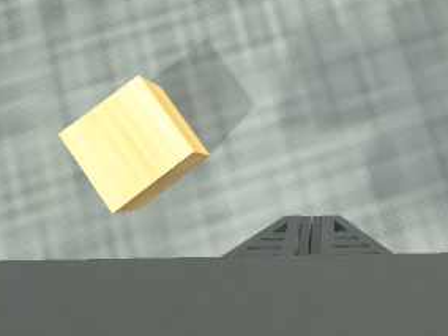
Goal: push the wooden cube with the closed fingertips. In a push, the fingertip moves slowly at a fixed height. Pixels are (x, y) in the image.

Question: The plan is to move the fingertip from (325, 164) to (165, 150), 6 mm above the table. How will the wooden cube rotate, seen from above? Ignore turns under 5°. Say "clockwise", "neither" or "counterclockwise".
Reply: neither
